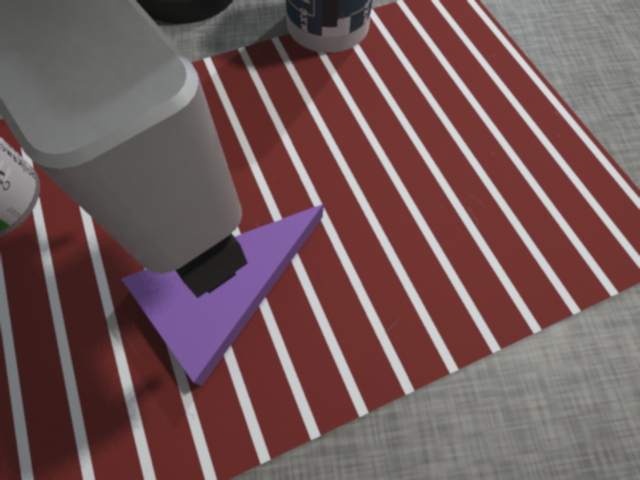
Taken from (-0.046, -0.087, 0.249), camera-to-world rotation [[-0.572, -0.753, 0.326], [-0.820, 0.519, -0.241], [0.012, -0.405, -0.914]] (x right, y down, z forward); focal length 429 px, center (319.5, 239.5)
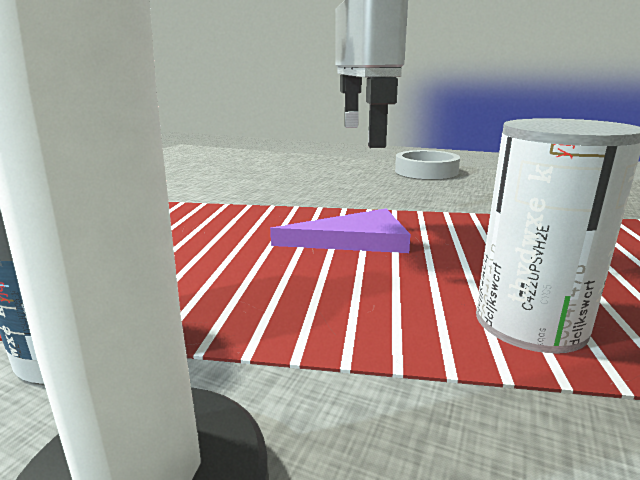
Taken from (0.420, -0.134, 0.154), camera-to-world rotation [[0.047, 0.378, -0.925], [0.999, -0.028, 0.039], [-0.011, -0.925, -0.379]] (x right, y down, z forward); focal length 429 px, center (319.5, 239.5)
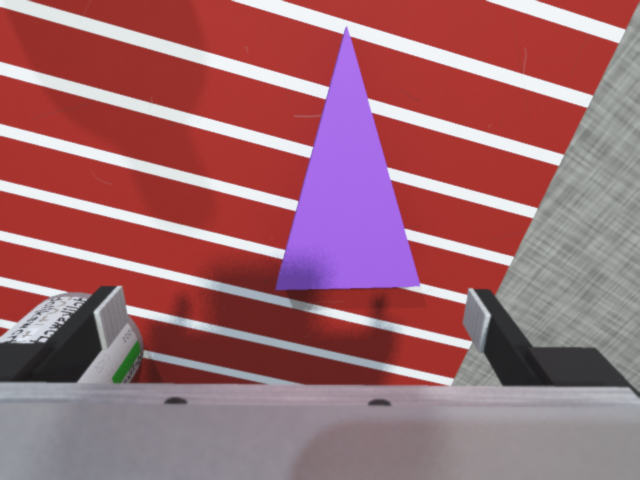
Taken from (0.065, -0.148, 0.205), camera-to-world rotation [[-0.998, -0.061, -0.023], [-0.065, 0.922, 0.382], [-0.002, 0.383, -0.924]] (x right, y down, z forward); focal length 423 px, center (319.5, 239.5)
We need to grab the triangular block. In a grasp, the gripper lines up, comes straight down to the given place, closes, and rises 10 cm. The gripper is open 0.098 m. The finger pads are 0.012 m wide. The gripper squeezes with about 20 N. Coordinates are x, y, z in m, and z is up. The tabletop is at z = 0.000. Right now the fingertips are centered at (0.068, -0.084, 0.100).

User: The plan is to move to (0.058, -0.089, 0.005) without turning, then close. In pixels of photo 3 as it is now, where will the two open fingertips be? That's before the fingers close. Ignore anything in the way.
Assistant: (227, 194) and (426, 196)

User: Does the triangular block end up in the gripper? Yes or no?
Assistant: Yes

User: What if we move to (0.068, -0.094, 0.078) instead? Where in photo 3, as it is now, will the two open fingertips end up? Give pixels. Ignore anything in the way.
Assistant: (150, 243) and (450, 245)

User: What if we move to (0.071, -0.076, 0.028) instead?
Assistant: (188, 235) and (404, 237)

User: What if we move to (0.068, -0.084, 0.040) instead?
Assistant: (186, 229) and (420, 231)

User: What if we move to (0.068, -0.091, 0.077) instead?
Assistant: (152, 249) and (448, 251)

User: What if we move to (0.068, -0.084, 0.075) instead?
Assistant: (156, 266) and (442, 268)

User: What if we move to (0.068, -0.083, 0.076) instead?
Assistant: (155, 269) and (442, 272)

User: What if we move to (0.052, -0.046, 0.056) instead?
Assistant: (217, 329) and (450, 331)

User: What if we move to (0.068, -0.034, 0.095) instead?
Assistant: (148, 421) and (432, 423)
